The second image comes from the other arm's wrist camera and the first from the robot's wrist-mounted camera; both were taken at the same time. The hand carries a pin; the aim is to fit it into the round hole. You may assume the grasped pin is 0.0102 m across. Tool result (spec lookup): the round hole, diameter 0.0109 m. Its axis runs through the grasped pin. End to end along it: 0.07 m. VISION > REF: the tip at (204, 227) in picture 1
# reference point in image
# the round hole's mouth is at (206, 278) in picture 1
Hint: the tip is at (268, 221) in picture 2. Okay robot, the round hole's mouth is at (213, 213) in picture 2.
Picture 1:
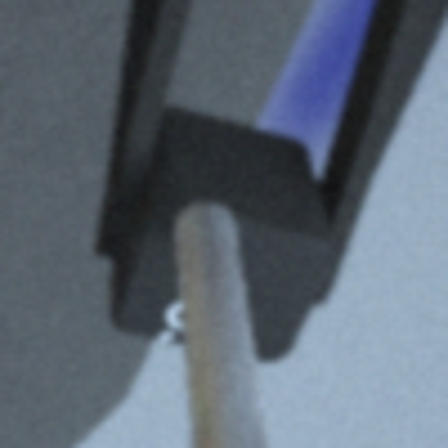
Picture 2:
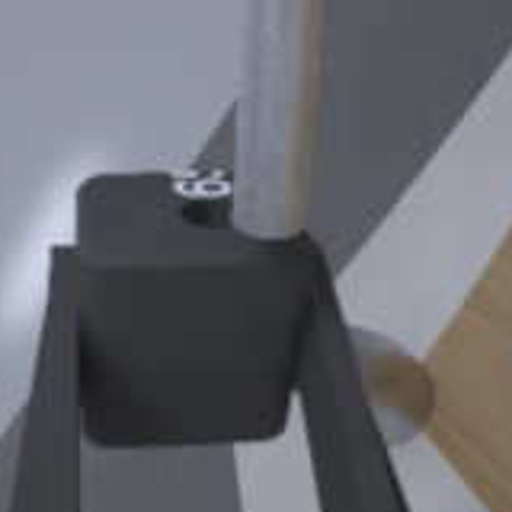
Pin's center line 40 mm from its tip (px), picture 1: (222, 385)
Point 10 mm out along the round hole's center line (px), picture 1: (209, 312)
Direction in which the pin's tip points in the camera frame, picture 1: [0.00, -0.72, 0.70]
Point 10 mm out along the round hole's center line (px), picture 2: (216, 156)
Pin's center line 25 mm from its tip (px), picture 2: (279, 50)
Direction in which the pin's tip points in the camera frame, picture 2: [0.04, 0.86, 0.52]
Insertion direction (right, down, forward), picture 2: [0.02, 0.87, 0.50]
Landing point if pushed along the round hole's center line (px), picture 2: (264, 258)
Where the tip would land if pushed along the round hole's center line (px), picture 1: (203, 208)

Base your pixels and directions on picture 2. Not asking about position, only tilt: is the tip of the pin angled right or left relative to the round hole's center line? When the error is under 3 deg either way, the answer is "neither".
neither

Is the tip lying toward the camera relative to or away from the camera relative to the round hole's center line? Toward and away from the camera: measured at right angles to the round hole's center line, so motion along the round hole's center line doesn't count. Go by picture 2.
Toward
